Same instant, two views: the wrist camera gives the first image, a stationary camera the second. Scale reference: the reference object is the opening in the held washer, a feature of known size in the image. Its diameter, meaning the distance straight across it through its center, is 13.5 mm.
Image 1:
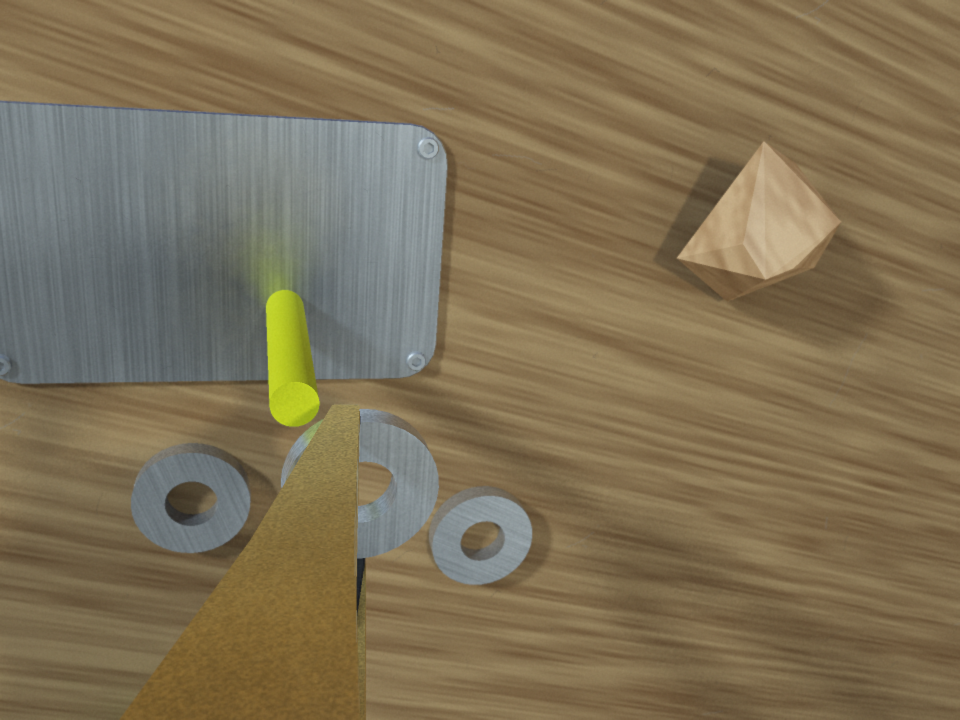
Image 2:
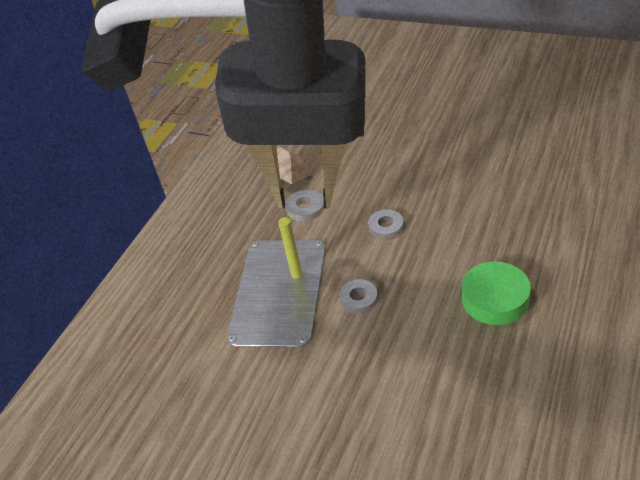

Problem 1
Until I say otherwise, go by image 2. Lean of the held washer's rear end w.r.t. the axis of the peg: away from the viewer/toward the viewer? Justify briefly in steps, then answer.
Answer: If it were straight, the held washer would be seen about 48° from end-on
It's seen about 50° from end-on
Its rear end leans 50 - 48 = 2° away from the viewer, so its leading end points toward the viewer
Answer: away

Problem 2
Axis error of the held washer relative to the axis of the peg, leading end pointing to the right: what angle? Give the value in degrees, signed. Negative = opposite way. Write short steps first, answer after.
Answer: Leading end at (305, 208)
10 mm back along its center line: (303, 198)
If it were straight, that would be at (303, 198)
The difference has a component of 0.4 px to the right
At about 1.3 px/mm, that's 0.4 / 1.3 = 0.3 mm
Its rear end leans asin(0.3 / 10) = 2° that way, so its leading end points to the left
Answer: -2

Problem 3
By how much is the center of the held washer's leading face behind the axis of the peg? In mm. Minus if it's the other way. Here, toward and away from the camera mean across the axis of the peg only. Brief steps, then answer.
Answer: Image 2: leading end at (305, 208), peg at (284, 221)
Image 1: leading end at (358, 477), peg at (294, 404)
Let g be the gap along the axis, d the offset away from image 2's camera, and s the offset to the right in image 2
s ≈ 18.3 mm
In image 2 it looks 6.1 mm out along the axis: 0.73 g + 0.68 d - 0.01 s = 6.1
In image 1 it looks 11.0 mm across the axis (right is positive): 0.98 d + 0.2 s = 11.0
Solving: g = 1.6 mm, d = 7.5 mm
Answer: 7.5
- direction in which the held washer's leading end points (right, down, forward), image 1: [-0.26, -0.37, 0.89]
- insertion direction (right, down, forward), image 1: [-0.23, -0.36, 0.91]
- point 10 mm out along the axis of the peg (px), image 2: (282, 212)
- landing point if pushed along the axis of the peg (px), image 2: (305, 209)
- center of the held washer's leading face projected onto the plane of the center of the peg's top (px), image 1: (357, 473)
